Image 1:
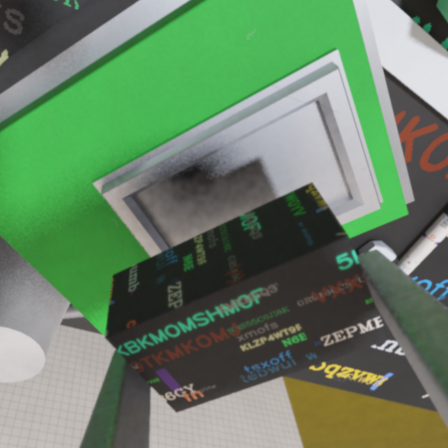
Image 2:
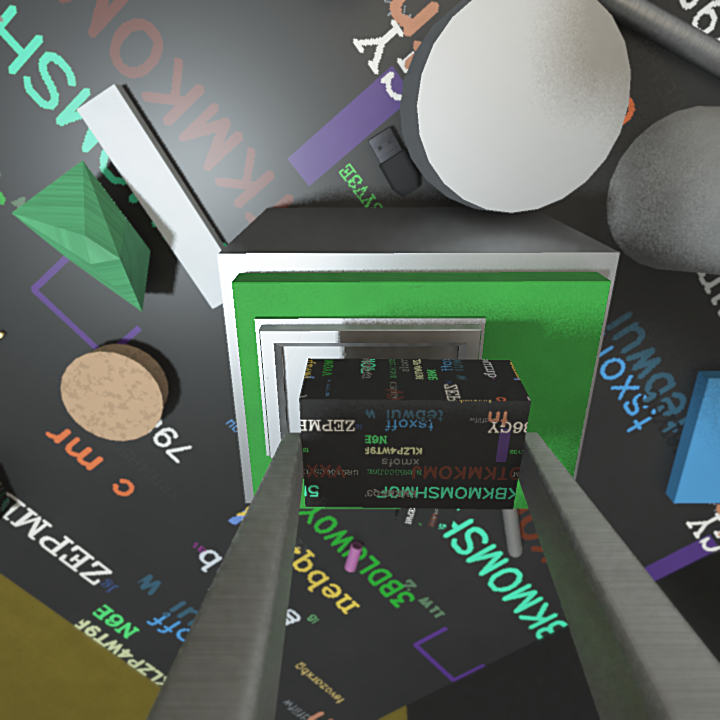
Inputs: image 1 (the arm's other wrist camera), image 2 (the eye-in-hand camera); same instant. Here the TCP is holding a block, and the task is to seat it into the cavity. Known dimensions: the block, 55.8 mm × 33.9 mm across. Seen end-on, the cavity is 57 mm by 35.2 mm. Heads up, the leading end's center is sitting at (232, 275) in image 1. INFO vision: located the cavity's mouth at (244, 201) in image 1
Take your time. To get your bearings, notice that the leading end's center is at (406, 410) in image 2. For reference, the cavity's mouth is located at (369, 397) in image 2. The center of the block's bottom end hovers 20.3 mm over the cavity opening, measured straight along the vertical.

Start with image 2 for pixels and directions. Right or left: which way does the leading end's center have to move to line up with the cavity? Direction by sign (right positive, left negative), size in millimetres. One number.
-10.9

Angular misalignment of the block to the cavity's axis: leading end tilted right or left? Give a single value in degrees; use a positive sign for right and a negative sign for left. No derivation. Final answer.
+1

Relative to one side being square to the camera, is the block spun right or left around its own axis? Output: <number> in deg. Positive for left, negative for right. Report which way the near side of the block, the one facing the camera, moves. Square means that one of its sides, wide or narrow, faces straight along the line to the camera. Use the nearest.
-8

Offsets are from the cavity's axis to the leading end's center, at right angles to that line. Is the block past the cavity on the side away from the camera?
No

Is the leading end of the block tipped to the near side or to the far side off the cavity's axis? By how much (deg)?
3 deg to the near side
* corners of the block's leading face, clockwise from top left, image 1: (112, 274), (311, 181), (351, 277), (172, 347)
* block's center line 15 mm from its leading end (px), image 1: (242, 316)
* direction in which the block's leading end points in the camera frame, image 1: [-0.01, -0.57, 0.82]
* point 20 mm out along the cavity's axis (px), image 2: (370, 429)
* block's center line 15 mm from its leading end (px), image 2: (409, 440)
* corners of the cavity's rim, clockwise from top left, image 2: (280, 348), (460, 348), (452, 442), (286, 443)
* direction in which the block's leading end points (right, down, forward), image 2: [0.02, -0.46, 0.89]
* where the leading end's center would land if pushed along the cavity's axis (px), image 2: (401, 380)
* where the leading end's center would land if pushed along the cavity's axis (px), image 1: (221, 230)
